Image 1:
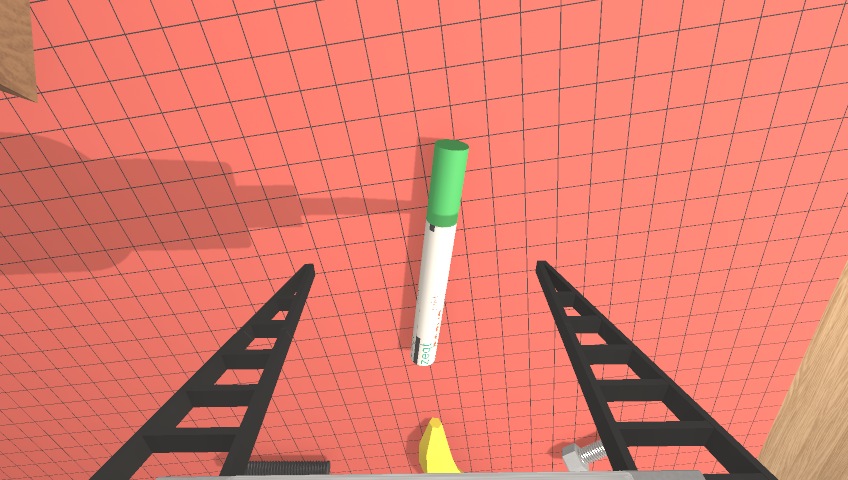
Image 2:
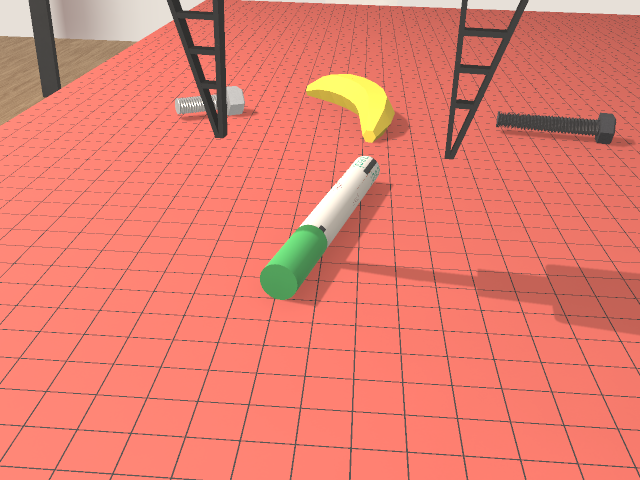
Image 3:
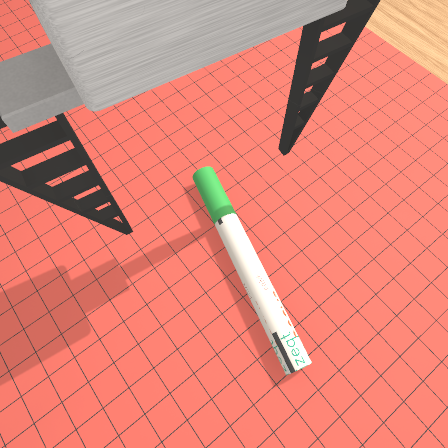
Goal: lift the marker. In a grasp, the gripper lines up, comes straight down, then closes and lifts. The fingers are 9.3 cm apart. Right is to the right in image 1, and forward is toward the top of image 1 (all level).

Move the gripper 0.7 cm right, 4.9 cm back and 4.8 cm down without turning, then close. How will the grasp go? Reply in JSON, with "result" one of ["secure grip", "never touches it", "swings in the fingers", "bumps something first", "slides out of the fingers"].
{"result": "secure grip"}

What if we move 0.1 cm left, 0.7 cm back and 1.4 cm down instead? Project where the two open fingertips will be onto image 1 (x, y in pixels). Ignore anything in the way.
(320, 262) and (523, 260)

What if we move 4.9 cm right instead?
(431, 268) and (652, 265)

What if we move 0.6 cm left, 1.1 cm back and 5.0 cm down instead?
(326, 232) and (500, 229)

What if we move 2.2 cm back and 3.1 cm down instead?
(333, 268) and (515, 266)

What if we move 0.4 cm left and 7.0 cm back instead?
(324, 382) and (508, 379)

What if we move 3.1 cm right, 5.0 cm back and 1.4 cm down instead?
(393, 334) and (576, 331)
